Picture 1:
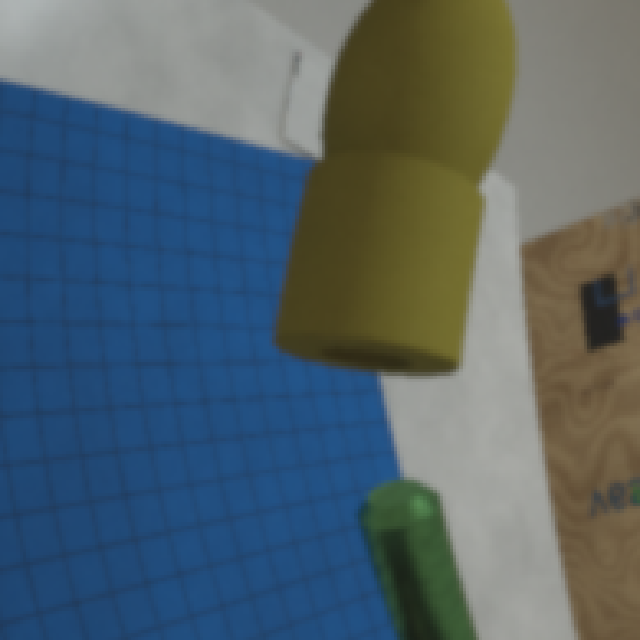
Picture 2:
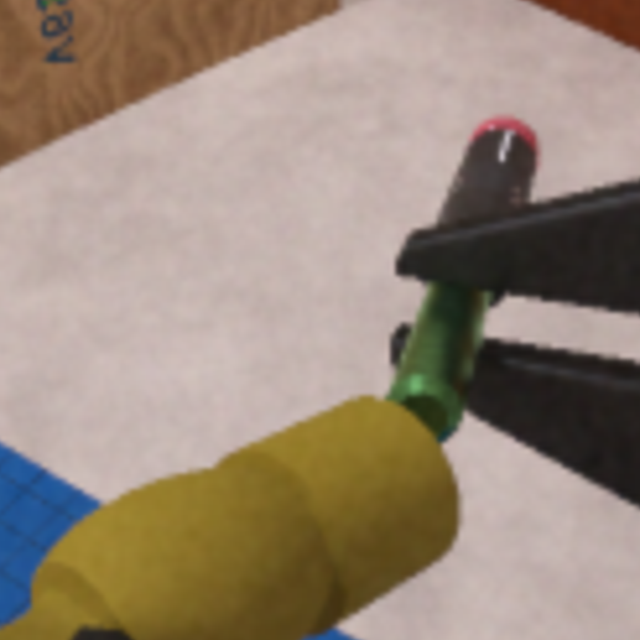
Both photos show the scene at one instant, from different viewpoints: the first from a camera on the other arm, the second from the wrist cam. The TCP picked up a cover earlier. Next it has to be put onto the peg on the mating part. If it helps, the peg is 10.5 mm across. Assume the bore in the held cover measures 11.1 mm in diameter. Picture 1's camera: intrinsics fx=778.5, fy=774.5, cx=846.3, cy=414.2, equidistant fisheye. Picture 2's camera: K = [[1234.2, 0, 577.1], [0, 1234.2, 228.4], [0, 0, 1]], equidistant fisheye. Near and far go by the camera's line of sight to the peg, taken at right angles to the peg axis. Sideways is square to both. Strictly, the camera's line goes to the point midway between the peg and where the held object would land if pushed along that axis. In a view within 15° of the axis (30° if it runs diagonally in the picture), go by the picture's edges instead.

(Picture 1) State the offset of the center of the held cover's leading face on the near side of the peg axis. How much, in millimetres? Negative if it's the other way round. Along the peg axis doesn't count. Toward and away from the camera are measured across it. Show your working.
Picture 1: leading end at (366, 359), peg at (395, 492)
Picture 2: leading end at (388, 483), peg at (421, 417)
Let g be the gap along the axis, d the offset away from picture 1's camera, and s the offset to the right in picture 1
s ≈ 0.1 mm
In picture 1 it looks 14.9 mm out along the axis: 0.91 g + 0.42 d = 14.9
In picture 2 it looks -1.4 mm across the axis (right is positive): -0.66 d - 0.75 s = -1.4
Solving: g = 15.4 mm, d = 2.0 mm
Answer: -2.0
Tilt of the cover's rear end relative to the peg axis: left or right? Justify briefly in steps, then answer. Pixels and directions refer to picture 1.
Leading end at (366, 359)
30 mm back along its center line: (415, 112)
If it were straight, that would be at (334, 81)
The difference has a component of 84.6 px right
At about 8.7 px/mm, that's 84.6 / 8.7 = 9.7 mm
Its rear end leans asin(9.7 / 30) = 19° that way, so its leading end points left
Answer: right
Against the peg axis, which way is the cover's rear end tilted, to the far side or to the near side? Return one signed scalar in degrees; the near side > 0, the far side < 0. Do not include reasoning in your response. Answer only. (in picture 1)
-25
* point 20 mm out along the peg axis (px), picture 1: (359, 323)
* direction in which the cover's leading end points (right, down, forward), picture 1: [-0.04, 0.99, -0.14]
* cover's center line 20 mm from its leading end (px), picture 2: (270, 546)
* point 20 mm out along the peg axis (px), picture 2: (397, 495)
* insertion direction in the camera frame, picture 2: [0.02, -0.31, 0.95]
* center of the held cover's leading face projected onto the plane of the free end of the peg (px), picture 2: (407, 424)
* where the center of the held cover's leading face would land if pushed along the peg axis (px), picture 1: (393, 484)
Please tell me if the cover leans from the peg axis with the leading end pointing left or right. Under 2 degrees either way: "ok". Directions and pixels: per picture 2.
right
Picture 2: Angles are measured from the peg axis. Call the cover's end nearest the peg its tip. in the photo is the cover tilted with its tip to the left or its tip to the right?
right
